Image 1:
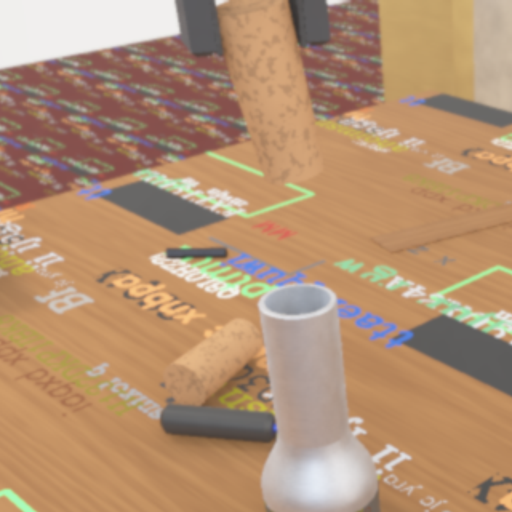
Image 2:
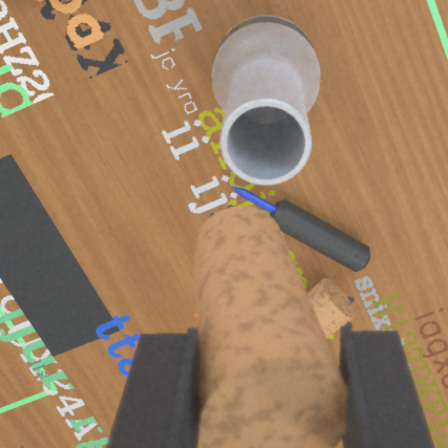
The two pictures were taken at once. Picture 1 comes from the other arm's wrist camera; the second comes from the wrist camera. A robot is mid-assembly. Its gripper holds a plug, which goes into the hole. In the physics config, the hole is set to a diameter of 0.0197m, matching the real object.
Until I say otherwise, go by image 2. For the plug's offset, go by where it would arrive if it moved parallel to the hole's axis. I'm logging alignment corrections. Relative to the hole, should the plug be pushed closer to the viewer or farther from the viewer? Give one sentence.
It should be pushed closer to the viewer.
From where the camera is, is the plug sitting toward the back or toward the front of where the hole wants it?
back
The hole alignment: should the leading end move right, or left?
right
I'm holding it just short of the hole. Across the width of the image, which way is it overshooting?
To the left.
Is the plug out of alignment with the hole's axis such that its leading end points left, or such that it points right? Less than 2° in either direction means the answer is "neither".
left
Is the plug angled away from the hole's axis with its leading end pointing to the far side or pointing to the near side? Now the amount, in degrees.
0°
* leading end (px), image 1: (294, 171)
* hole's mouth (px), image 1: (297, 299)
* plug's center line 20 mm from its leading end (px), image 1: (275, 100)
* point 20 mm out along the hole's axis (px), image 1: (289, 236)
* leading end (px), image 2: (238, 246)
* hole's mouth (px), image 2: (266, 143)
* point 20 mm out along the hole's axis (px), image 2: (265, 175)
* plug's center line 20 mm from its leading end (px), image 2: (252, 306)
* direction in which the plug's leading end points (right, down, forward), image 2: [-0.17, -0.32, 0.93]
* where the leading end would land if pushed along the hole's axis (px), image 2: (244, 175)
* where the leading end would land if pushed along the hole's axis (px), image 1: (307, 285)
